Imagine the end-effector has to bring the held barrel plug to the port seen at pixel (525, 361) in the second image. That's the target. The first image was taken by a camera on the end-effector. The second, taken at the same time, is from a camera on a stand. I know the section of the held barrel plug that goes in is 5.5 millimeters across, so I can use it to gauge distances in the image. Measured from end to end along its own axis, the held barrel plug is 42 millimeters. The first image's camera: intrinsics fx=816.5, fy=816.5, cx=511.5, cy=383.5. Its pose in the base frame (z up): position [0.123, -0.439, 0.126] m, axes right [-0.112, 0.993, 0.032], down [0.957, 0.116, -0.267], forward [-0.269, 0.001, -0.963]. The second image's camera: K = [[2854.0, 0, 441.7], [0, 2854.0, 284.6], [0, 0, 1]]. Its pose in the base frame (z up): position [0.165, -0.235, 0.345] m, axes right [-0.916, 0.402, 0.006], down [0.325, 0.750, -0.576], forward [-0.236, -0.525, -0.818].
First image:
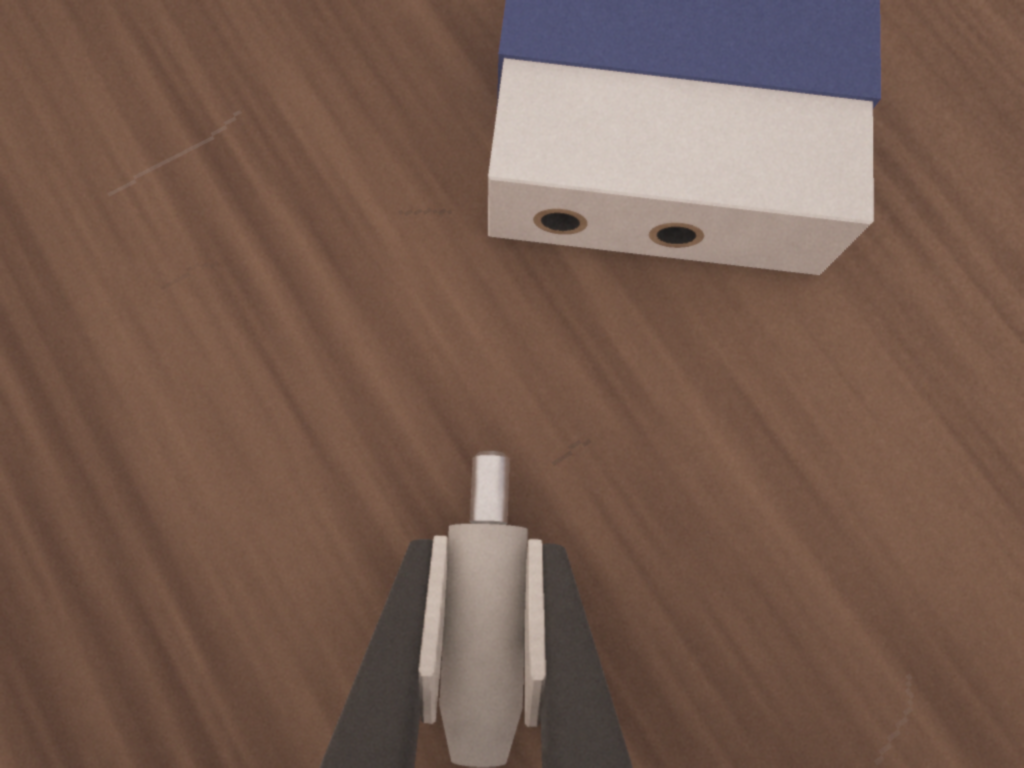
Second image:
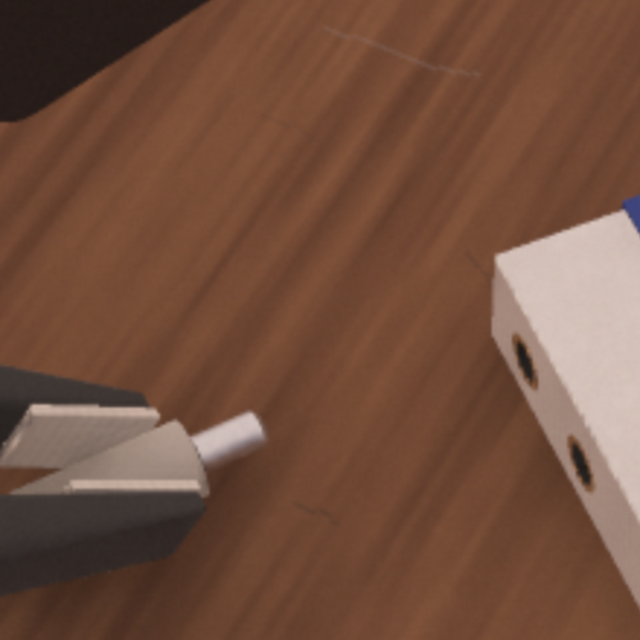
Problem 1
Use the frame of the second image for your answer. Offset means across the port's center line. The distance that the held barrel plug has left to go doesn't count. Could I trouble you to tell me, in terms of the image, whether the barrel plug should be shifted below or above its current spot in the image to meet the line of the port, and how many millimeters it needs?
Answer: Below, 4.1 mm
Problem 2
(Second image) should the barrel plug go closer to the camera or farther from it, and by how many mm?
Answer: closer to the camera, 5.7 mm
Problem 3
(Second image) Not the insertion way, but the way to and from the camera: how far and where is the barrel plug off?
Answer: 5.7 mm too far from the camera
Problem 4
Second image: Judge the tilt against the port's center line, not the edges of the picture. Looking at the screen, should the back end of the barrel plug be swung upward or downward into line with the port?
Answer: upward
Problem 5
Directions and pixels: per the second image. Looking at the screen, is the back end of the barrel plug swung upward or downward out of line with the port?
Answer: downward
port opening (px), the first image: (560, 221)
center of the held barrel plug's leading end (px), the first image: (491, 453)
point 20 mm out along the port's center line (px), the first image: (547, 341)
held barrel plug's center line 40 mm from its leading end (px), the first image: (479, 744)
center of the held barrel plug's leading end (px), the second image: (262, 426)
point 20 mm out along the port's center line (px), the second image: (395, 409)
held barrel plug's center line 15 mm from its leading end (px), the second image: (165, 469)
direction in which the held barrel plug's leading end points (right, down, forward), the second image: [0.88, -0.38, 0.28]
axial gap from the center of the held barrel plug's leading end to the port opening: 37.5 mm
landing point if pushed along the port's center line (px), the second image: (506, 338)
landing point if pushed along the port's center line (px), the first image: (519, 225)
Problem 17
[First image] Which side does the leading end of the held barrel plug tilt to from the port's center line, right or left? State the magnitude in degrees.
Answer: left, 4°
